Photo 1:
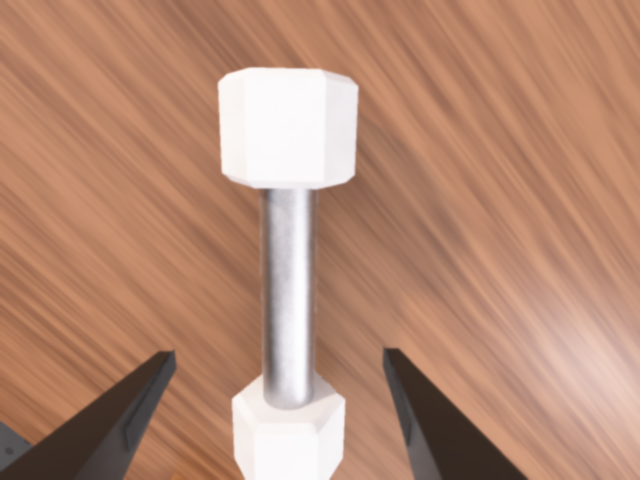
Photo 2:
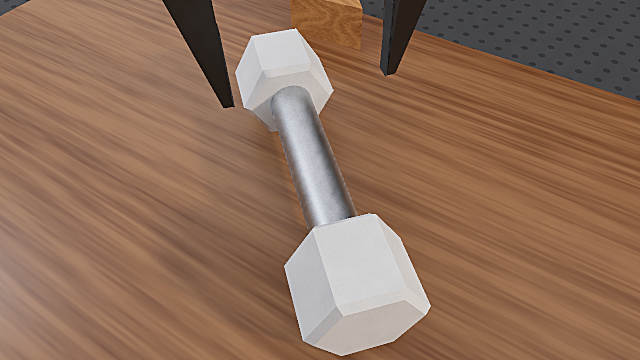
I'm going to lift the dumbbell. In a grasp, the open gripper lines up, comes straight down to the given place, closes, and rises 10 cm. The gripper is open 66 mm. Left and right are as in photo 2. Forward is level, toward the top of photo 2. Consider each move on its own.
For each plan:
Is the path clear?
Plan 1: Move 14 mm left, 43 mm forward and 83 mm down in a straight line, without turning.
No
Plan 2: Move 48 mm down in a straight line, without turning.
Yes
